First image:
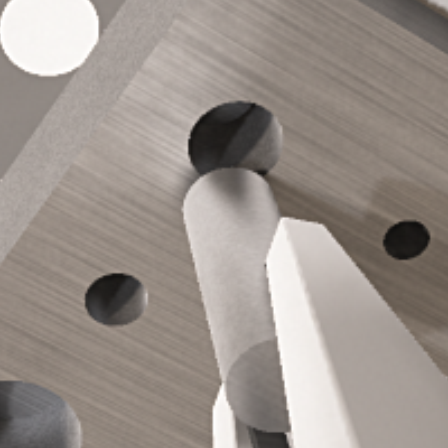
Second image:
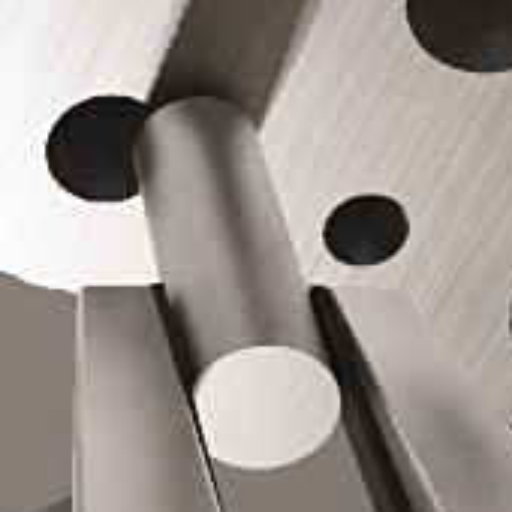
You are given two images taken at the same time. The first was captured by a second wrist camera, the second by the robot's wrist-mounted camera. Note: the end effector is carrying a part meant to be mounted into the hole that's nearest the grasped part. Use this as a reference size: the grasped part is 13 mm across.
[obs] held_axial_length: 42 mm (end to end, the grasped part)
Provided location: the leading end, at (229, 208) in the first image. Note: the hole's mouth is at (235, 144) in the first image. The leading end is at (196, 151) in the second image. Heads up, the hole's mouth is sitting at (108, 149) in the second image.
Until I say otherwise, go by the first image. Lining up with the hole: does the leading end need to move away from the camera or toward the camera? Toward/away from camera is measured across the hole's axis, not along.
Toward
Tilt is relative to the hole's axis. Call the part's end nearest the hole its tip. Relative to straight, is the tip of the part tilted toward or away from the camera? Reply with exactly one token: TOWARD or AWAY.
AWAY
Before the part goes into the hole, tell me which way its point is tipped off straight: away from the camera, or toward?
Away
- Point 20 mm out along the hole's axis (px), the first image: (260, 217)
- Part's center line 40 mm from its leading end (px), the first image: (278, 374)
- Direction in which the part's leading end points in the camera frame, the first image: [0.01, -0.41, 0.91]
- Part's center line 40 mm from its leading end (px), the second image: (258, 392)
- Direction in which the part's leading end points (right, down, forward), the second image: [0.02, -0.45, 0.89]
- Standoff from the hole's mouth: 0.0024 m
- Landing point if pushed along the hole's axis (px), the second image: (192, 139)
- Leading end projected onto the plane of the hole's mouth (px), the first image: (226, 200)
